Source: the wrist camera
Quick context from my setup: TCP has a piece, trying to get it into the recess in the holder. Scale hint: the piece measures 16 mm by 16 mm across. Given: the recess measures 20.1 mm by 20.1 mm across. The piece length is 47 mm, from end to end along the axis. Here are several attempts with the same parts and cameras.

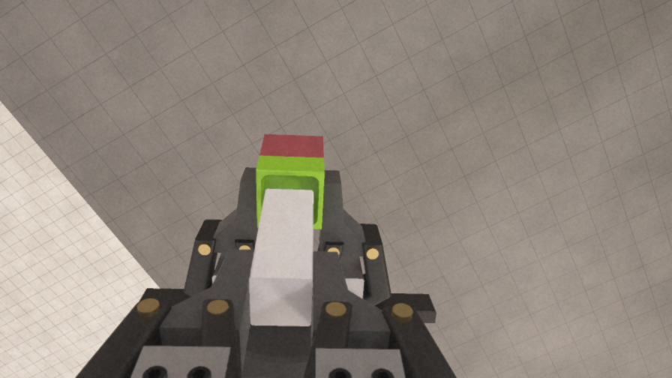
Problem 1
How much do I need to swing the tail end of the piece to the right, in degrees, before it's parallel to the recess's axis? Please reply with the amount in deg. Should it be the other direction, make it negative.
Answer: 0.0

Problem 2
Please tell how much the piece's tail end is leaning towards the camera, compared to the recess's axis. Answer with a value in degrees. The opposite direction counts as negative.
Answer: 0.0

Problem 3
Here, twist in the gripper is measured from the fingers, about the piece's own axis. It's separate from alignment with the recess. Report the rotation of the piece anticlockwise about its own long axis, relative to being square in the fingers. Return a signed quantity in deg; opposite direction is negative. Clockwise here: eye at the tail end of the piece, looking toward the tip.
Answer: 0.0

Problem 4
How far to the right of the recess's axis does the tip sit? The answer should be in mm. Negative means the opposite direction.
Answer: 0.0

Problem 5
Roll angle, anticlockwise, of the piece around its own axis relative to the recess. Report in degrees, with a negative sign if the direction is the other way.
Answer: 0.0

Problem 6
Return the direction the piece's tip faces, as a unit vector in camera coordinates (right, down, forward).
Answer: [-0.03, -0.47, 0.88]

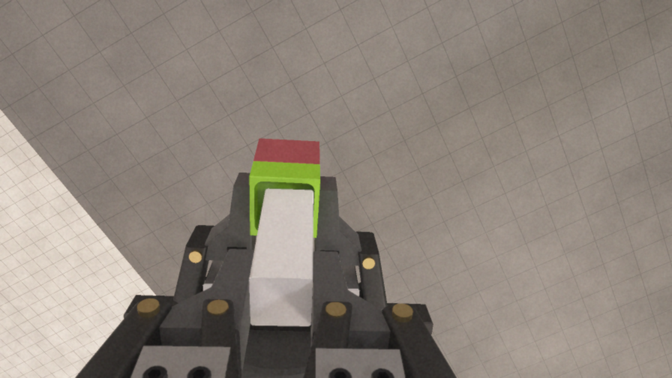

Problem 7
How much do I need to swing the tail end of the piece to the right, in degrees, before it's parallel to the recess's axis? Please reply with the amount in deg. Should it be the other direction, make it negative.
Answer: 0.0

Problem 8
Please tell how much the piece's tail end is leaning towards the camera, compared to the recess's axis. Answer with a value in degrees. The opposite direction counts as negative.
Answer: 0.0

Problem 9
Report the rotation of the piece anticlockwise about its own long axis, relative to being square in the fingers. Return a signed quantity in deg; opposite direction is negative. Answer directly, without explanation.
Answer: 0.0

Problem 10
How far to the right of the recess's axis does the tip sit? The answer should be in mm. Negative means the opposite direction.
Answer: 1.7

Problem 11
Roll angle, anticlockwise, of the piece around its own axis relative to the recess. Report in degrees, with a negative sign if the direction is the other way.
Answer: 0.9

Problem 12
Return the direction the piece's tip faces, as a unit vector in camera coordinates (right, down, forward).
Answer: [-0.03, -0.47, 0.88]

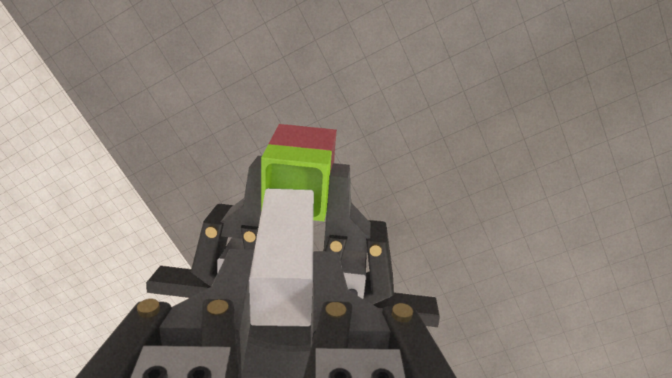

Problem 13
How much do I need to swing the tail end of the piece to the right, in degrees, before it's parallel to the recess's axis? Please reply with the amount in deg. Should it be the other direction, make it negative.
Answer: -6.9

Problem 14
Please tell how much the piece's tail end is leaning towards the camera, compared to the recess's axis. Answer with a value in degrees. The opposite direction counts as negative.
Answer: 2.5

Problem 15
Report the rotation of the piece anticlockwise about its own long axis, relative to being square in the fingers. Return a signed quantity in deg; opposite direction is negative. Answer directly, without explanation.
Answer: 0.0

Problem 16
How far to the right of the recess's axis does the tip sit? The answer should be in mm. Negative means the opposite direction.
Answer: 0.7

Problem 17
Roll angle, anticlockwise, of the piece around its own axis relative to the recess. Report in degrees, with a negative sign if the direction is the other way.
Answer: 0.8

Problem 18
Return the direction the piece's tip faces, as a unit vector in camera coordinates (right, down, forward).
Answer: [-0.03, -0.47, 0.88]

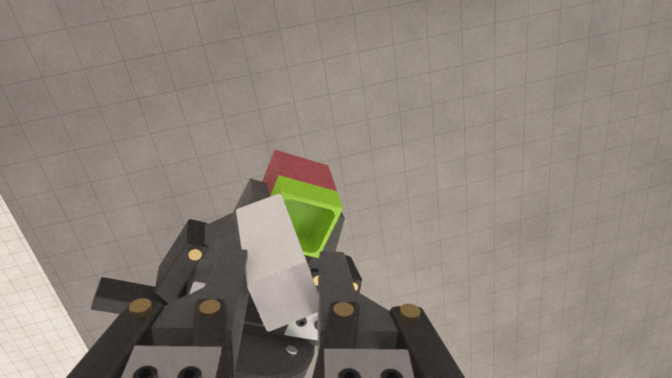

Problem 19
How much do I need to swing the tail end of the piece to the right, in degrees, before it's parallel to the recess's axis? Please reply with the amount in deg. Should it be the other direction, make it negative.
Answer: -4.6

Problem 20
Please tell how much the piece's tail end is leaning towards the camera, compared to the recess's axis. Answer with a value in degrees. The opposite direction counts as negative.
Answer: 9.1

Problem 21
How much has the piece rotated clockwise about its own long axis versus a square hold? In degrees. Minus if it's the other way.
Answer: -19.3

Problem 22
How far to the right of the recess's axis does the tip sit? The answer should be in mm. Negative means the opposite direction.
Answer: -11.7

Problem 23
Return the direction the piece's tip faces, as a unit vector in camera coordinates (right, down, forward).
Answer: [-0.24, -0.36, 0.90]

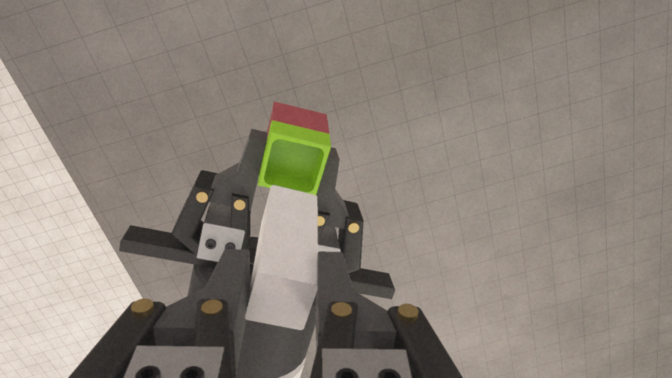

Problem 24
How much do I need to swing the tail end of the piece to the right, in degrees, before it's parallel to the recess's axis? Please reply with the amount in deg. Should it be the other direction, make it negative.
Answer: 1.8

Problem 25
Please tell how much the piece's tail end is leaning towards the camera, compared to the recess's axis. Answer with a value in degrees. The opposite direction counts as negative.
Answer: 2.0

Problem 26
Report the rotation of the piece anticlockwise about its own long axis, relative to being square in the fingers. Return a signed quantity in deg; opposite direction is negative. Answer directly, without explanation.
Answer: -13.2

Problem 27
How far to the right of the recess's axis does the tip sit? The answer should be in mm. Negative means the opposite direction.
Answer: -1.4

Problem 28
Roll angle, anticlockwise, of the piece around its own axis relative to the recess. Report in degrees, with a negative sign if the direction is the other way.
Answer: -0.4

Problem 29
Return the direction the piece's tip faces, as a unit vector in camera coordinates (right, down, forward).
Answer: [-0.03, -0.47, 0.88]

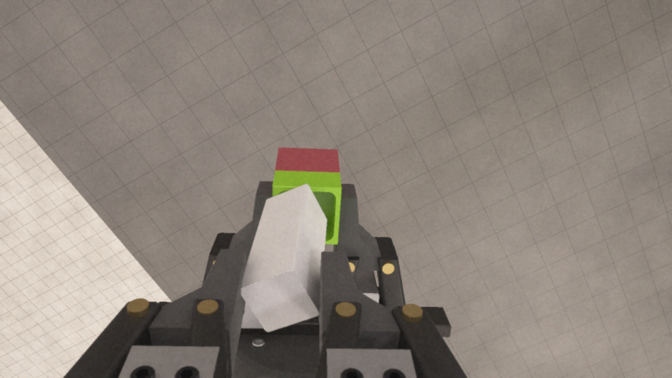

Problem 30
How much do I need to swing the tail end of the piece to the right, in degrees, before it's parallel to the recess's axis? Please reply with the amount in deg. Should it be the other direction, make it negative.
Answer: 3.7

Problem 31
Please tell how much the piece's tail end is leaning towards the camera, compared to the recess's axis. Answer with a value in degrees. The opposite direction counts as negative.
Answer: 0.1

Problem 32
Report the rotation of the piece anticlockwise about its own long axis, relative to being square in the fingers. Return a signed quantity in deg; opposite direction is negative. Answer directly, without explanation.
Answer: 27.5

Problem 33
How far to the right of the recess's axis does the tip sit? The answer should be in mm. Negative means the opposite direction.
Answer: -3.3

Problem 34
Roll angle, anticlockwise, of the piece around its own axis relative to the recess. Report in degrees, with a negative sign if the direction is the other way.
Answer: 27.5

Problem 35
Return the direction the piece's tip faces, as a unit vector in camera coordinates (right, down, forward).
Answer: [0.03, -0.47, 0.88]

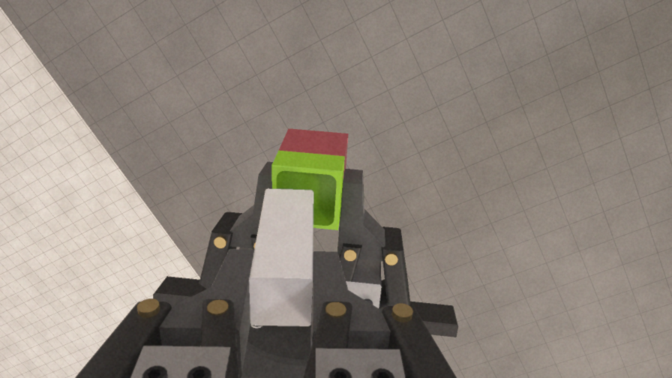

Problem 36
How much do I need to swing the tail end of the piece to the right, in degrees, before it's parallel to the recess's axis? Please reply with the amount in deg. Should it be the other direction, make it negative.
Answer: -6.7

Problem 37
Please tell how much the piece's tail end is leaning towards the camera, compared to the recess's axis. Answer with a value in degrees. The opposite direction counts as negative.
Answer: 2.5

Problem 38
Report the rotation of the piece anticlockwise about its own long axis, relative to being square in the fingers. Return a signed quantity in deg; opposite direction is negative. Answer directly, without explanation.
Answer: 0.0

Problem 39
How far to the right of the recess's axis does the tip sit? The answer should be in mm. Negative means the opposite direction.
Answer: -4.3

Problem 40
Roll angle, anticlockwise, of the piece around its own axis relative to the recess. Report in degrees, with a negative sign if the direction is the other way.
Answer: 0.0

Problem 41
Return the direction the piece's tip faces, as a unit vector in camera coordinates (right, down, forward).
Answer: [-0.03, -0.47, 0.88]

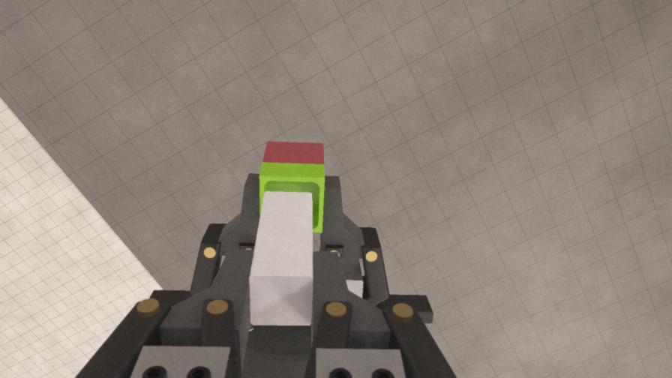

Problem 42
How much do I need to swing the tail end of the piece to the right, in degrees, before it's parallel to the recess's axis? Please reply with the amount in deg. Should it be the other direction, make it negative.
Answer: -0.6

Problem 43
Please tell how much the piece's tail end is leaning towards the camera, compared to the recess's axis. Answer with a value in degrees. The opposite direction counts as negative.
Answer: 1.5

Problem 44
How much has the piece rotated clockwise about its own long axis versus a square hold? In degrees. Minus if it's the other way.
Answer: 0.0

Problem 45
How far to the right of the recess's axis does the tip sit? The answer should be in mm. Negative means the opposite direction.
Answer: -1.1

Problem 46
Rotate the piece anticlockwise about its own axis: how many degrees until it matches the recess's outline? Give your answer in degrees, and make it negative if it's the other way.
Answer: 0.2

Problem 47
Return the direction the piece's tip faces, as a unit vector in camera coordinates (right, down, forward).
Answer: [-0.04, -0.45, 0.89]
